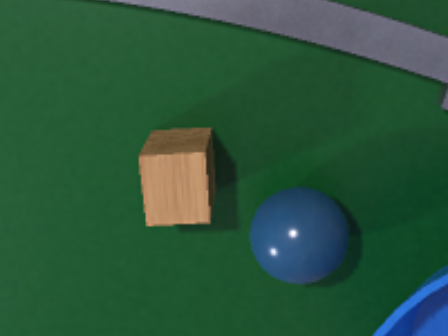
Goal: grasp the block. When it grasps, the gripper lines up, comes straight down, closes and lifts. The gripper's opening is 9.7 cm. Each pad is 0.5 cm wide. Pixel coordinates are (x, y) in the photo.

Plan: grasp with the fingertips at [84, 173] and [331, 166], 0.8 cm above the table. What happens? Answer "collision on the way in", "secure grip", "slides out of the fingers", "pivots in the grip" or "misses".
secure grip
